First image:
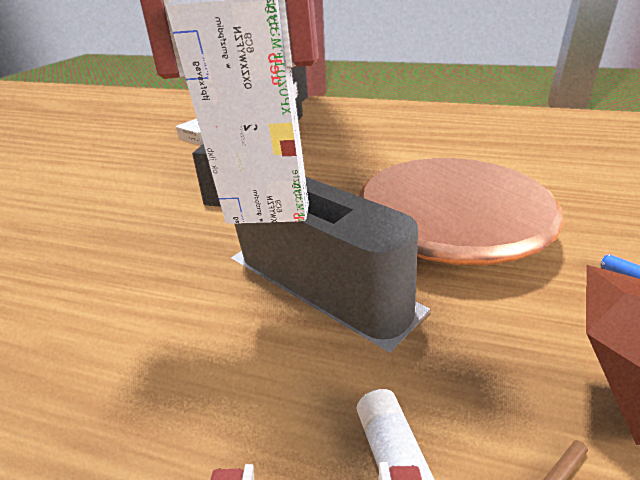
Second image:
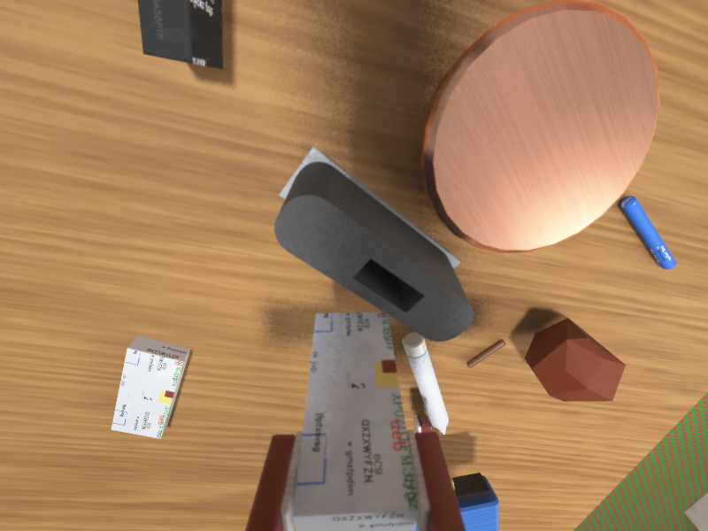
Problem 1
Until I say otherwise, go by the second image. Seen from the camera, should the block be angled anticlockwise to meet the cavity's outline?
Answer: No
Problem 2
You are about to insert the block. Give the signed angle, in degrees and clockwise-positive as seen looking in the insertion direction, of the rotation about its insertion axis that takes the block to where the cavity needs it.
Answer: +38°
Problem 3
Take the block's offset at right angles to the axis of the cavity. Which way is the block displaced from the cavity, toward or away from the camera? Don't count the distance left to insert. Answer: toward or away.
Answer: away
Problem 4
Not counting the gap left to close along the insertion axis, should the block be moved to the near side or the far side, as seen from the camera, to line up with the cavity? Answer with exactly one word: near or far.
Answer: near
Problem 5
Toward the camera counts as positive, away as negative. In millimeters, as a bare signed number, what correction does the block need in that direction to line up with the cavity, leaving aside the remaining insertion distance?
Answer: 13.8
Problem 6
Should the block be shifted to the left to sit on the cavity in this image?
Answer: No
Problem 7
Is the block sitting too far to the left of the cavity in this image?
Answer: Yes
